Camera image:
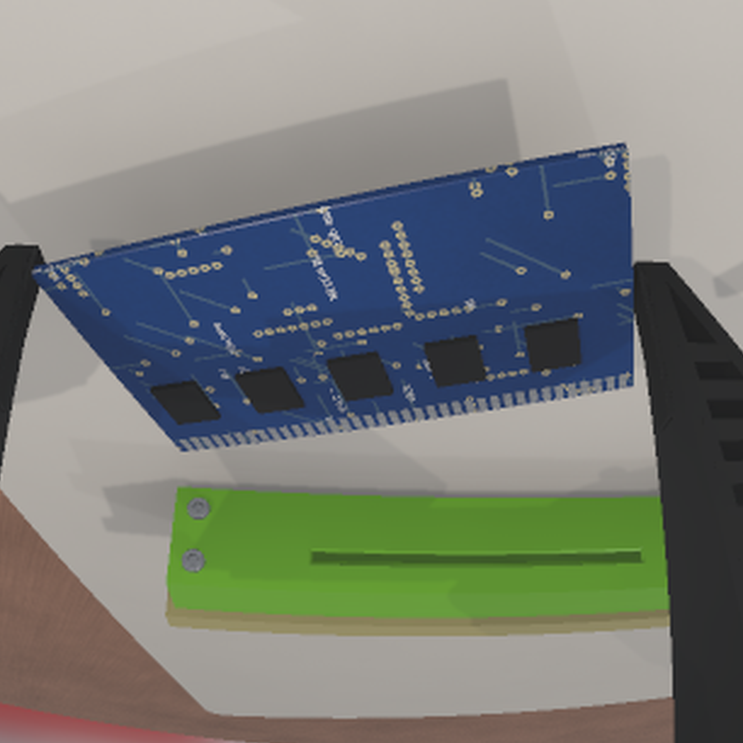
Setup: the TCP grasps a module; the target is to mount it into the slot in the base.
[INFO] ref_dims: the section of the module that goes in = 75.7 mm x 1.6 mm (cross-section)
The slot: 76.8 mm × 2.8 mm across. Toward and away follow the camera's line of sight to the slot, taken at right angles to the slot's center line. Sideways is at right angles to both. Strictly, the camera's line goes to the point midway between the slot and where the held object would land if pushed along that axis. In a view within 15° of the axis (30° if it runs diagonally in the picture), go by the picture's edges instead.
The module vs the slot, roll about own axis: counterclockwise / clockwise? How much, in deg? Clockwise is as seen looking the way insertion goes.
1 degree clockwise
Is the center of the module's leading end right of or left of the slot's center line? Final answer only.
Left
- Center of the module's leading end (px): [396, 420]
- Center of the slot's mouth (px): [484, 559]
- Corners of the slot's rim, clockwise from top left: [314, 550], [638, 550], [640, 560], [314, 562]
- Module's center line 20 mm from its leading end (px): [363, 347]
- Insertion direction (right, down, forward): [-0.04, 0.63, 0.78]
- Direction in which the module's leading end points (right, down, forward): [0.31, 0.61, 0.72]
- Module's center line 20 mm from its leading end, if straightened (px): [414, 346]
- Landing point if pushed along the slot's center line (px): [363, 552]
